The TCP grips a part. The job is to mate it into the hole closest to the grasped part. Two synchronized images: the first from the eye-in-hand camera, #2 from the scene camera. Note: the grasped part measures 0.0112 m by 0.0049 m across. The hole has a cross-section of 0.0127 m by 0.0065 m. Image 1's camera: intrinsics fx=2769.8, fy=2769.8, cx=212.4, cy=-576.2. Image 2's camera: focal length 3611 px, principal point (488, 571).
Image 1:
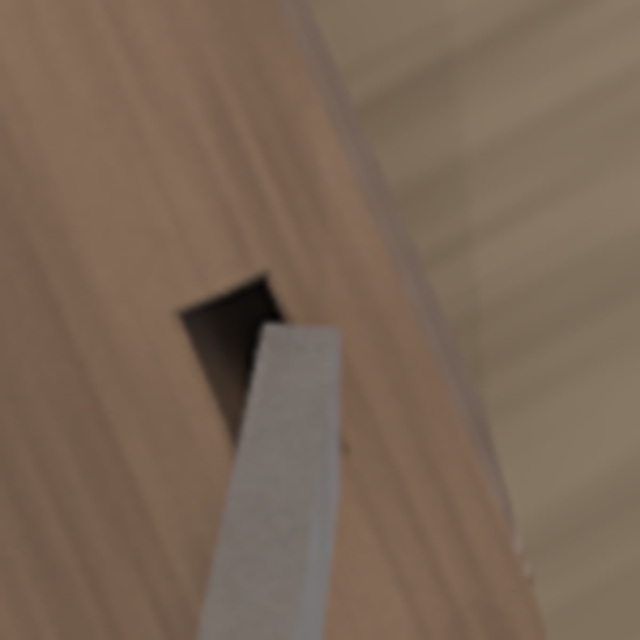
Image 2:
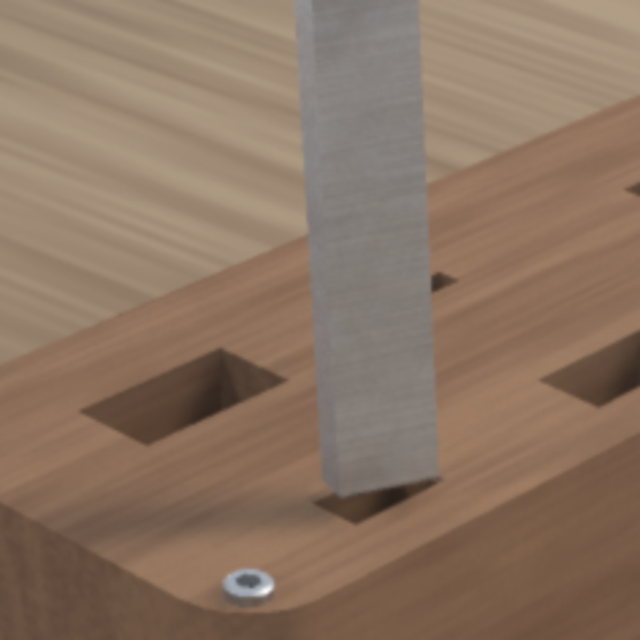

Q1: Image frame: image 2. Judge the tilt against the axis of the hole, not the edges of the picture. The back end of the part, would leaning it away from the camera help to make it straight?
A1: No
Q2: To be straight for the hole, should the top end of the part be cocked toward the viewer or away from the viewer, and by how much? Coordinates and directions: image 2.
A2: Toward the viewer, 5°
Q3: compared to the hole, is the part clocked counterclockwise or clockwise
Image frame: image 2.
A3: clockwise
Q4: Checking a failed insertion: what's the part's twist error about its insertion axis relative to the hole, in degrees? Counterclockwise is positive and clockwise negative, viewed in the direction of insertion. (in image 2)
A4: -24°
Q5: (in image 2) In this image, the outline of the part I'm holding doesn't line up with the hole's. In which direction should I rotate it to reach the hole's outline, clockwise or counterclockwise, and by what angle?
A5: Counterclockwise, 24°.
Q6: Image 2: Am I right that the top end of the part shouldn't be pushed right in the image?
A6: No
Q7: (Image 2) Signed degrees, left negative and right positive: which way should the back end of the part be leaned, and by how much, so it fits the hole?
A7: +4°
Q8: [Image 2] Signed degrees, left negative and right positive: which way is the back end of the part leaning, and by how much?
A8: -4°
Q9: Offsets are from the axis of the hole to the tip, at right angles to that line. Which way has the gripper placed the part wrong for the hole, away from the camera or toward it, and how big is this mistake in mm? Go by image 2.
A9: Toward the camera, 3 mm.
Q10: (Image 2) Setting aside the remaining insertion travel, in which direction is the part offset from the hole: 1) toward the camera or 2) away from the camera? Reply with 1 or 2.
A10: 1
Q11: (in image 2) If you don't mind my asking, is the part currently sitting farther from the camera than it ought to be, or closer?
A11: closer
